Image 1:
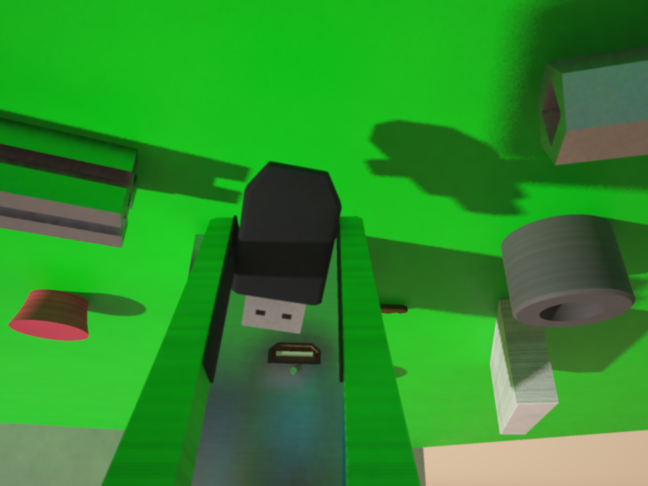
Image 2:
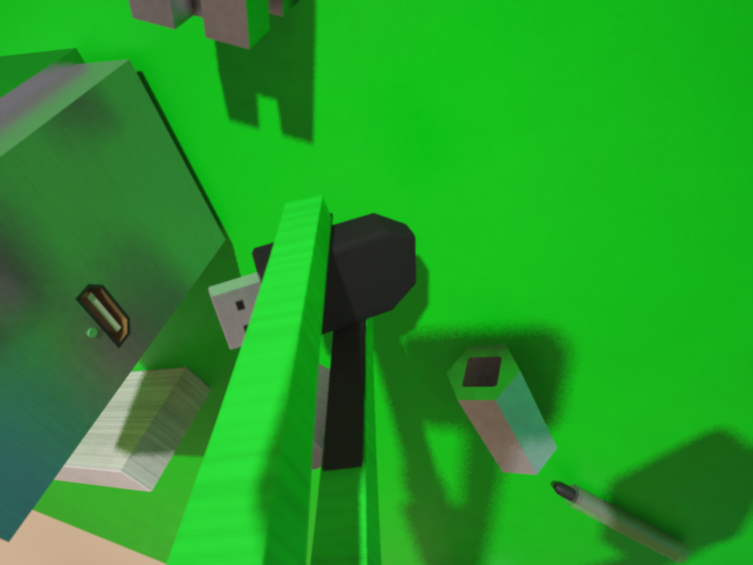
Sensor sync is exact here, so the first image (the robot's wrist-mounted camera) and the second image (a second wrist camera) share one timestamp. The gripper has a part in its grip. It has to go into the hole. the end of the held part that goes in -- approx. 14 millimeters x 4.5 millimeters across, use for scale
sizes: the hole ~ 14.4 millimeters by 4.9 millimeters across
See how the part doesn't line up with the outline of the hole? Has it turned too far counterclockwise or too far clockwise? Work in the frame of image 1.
clockwise
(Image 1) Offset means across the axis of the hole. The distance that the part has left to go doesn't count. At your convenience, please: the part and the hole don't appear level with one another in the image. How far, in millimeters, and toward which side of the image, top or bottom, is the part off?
Toward the bottom, 0.9 mm
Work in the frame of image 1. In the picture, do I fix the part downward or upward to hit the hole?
Fix it upward in the picture.
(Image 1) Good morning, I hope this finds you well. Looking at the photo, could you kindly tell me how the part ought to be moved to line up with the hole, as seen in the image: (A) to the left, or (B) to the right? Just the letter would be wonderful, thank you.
B
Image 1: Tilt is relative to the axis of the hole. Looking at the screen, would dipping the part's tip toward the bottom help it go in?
No
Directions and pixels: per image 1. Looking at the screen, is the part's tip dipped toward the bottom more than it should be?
Yes
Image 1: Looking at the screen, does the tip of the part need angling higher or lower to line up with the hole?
Higher
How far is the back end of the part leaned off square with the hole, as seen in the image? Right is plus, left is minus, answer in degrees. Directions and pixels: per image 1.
9.6°
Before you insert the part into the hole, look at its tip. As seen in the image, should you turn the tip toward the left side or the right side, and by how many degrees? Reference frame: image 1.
The right side, 9.6 degrees
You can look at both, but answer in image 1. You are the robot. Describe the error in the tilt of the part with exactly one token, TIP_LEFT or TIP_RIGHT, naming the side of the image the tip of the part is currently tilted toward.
TIP_LEFT
